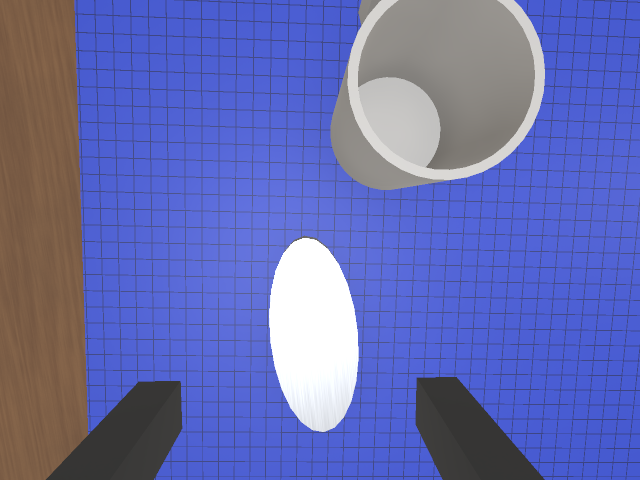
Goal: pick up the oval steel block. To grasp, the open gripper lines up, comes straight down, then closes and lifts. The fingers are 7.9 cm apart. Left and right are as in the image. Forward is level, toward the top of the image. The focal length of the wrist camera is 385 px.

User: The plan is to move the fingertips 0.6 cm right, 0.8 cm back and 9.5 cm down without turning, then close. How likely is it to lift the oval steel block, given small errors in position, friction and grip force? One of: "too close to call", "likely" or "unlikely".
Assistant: too close to call

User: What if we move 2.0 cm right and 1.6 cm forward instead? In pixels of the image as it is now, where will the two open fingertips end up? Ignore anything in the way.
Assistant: (242, 356) and (474, 353)

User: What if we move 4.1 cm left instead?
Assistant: (59, 404) and (295, 400)

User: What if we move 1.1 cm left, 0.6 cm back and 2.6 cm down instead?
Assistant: (176, 383) and (370, 380)

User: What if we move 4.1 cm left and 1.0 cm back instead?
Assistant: (59, 432) and (294, 428)

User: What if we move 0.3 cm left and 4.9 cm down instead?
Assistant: (210, 347) and (380, 345)

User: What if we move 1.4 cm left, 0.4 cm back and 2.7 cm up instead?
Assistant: (97, 468) and (390, 462)

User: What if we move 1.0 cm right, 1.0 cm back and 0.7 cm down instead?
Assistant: (219, 419) and (437, 415)

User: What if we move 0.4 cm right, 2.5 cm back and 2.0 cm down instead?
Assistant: (210, 436) and (408, 433)
